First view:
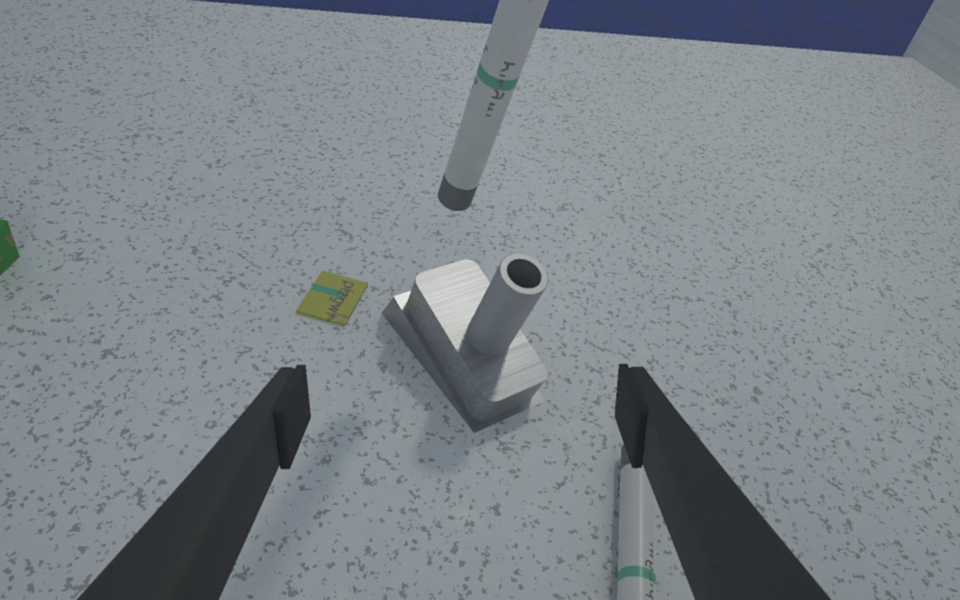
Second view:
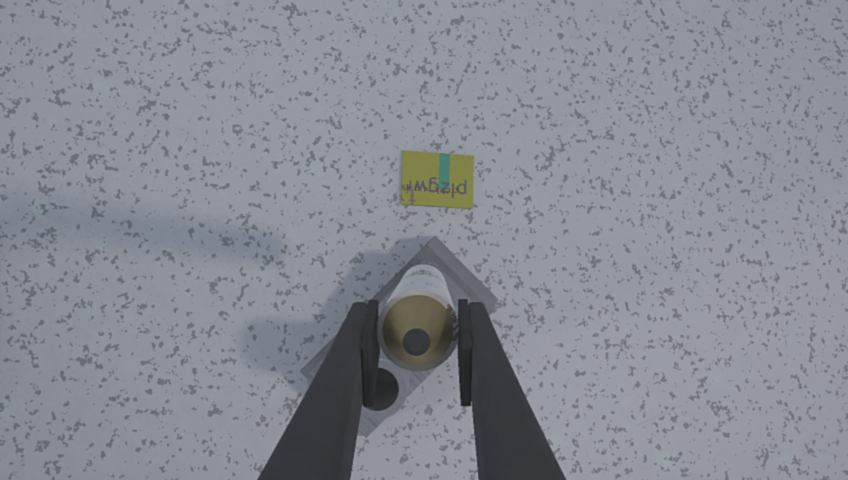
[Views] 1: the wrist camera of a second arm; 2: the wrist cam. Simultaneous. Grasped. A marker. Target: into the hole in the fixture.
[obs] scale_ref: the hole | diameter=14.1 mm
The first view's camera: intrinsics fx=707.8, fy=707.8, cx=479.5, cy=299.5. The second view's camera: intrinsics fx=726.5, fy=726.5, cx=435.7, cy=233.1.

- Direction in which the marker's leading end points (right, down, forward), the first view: [-0.27, 0.57, 0.77]
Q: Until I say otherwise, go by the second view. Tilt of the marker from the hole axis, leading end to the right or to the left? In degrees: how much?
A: 0°
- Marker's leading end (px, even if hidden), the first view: [454, 199]
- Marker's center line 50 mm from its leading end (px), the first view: [490, 94]
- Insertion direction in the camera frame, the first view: [-0.29, 0.56, 0.77]
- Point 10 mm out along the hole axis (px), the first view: [533, 257]
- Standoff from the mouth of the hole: 7.9 mm
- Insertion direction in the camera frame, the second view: [-0.01, -0.02, 1.00]
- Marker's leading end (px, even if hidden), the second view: [423, 284]
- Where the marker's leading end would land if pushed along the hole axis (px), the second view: [424, 281]
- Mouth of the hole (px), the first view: [524, 273]
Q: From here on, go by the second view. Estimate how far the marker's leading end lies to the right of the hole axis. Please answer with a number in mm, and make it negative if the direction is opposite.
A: 15.1
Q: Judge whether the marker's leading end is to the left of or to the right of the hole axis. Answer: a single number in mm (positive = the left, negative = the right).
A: -15.1
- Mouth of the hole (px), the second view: [377, 389]
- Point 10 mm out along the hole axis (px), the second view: [374, 396]
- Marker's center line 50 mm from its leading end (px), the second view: [422, 298]
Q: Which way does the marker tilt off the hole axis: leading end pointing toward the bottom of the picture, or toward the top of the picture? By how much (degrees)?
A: Down, 1°
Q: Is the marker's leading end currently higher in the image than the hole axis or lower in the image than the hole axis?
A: Higher
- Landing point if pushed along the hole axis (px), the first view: [448, 213]
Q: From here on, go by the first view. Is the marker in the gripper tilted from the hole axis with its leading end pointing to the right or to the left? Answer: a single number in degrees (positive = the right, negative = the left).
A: 1
